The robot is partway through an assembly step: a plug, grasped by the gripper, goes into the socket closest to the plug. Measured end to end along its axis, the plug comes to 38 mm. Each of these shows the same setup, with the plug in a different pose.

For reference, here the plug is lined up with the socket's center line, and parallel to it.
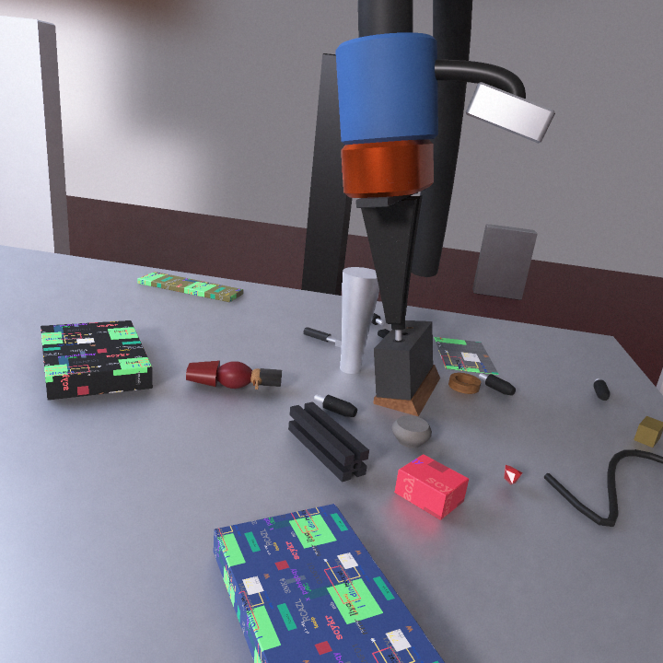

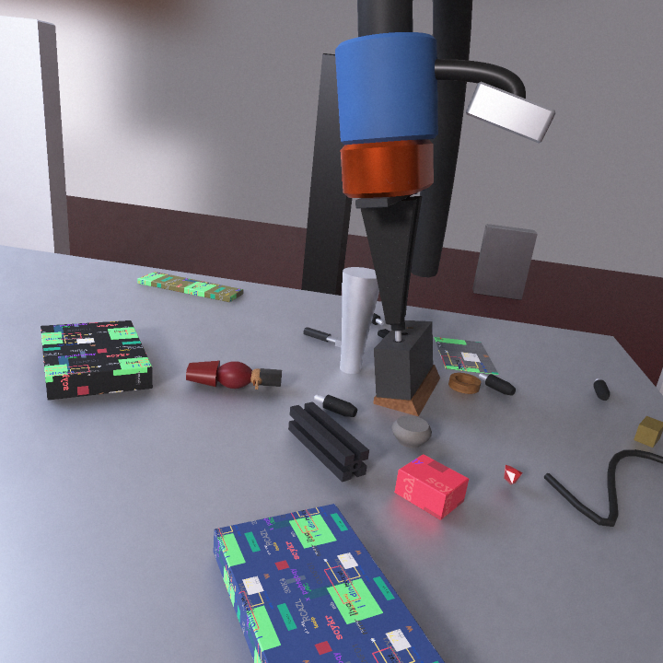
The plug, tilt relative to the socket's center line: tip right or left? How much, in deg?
0.0 deg

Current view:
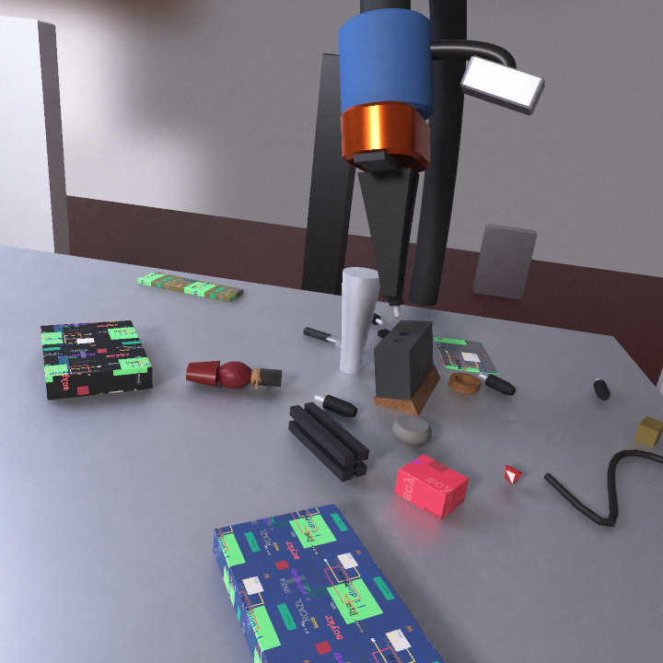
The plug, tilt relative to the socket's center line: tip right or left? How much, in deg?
Right, 5.3 deg
